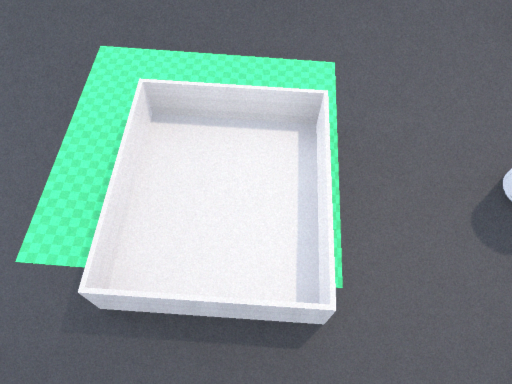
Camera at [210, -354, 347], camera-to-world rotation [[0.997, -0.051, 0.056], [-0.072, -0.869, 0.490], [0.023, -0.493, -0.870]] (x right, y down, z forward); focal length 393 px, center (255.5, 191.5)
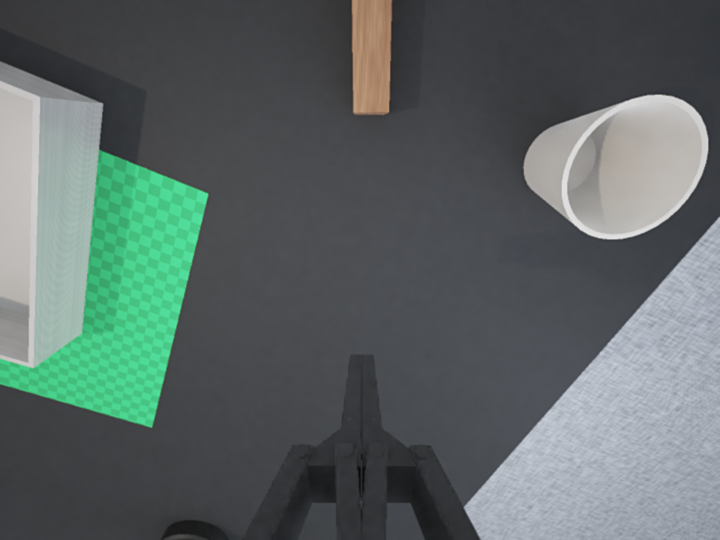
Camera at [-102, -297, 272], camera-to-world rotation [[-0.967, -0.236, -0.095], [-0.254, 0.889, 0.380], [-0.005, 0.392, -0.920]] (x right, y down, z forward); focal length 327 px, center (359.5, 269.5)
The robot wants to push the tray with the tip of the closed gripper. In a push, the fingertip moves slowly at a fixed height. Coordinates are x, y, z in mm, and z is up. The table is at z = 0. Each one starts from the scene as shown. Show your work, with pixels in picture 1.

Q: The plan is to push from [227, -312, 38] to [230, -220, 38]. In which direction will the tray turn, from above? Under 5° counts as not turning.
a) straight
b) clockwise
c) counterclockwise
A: Center of mass: [224, 195]
Path: [265, 347] to [259, 232]
Looking along the push, its line passes 31 mm right of the center of mass.
Pushing on the right turns it counterclockwise.
Answer: c

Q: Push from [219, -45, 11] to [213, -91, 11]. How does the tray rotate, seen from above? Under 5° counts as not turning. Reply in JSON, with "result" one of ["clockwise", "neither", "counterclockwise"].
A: Center of mass: [224, 195]
Path: [237, 100] to [233, 132]
Looking along the push, its line passes 2 mm left of the center of mass.
That leaves almost no lever to turn it.
Answer: {"result": "neither"}

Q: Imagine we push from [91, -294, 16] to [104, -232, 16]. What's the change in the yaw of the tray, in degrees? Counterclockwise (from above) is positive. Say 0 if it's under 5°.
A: Center of mass: [224, 195]
Path: [90, 339] to [115, 263]
Looking along the push, its line passes 81 mm left of the center of mass.
Pushing on the left turns it clockwise.
Answer: -12

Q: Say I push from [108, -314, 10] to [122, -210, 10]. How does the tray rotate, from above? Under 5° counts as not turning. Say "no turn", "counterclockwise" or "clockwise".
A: Center of mass: [224, 195]
Path: [112, 365] to [140, 241]
Looking along the push, its line passes 72 mm left of the center of mass.
Pushing on the left turns it clockwise.
Answer: clockwise
